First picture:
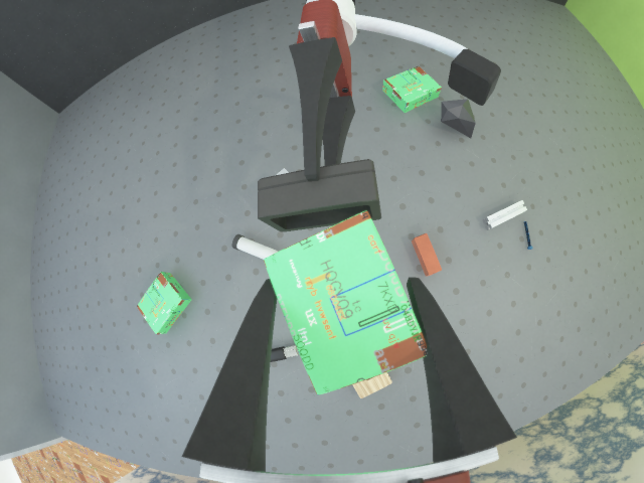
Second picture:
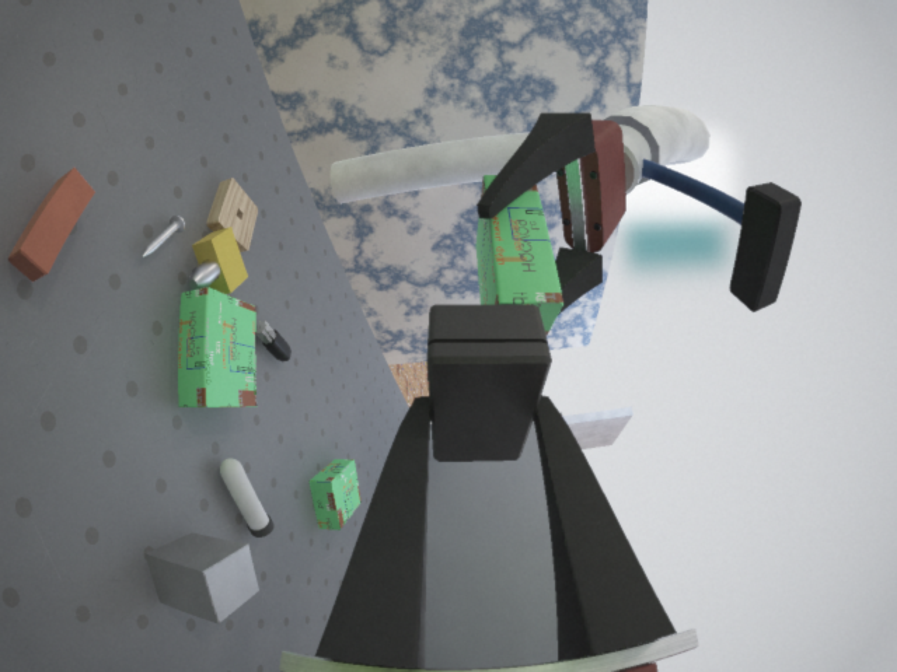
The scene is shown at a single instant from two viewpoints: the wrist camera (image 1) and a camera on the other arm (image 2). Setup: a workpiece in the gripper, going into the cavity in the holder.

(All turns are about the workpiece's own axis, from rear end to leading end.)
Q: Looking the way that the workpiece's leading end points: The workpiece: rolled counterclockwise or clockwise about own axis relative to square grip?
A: Counterclockwise

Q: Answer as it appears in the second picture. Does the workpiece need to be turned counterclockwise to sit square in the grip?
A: Yes
